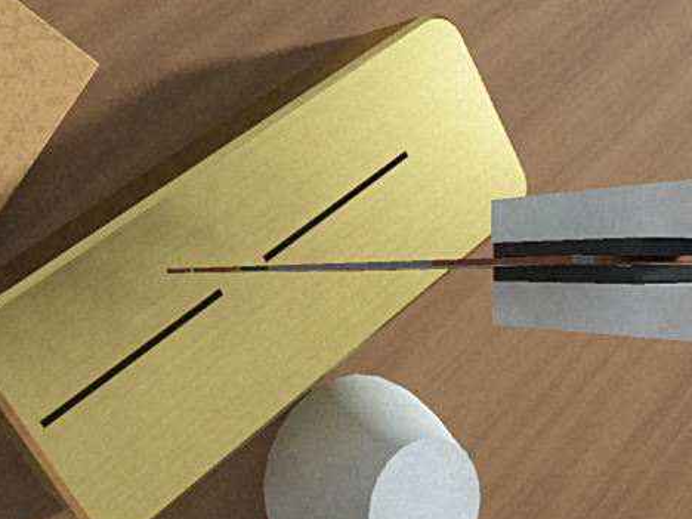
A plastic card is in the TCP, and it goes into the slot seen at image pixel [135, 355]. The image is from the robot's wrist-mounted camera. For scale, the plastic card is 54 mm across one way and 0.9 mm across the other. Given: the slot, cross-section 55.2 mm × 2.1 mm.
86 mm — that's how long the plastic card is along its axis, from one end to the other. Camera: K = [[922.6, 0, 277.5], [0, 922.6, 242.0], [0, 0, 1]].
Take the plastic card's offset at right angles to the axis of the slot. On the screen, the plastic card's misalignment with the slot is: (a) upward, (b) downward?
(a) upward

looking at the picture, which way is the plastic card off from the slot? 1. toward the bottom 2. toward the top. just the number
2

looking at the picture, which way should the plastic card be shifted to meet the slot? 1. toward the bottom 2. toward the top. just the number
1

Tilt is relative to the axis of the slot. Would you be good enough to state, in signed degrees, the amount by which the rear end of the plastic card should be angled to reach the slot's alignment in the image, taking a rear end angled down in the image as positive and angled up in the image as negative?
+7°

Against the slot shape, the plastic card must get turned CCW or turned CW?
CCW

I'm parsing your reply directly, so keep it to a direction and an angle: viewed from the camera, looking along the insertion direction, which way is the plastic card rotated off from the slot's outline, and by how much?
clockwise 34°

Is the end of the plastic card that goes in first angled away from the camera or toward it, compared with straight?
toward

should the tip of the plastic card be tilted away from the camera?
yes

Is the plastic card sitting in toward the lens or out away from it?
out
